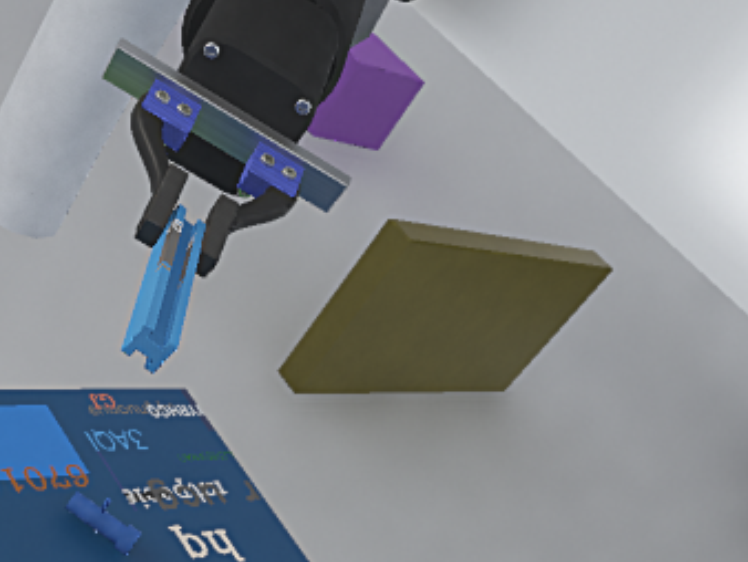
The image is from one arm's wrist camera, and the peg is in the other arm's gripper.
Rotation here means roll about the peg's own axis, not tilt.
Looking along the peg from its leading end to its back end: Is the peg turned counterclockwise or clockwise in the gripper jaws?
clockwise
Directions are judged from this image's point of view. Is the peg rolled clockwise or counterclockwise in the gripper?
clockwise
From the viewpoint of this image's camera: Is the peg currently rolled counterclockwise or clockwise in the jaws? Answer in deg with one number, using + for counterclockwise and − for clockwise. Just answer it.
-10
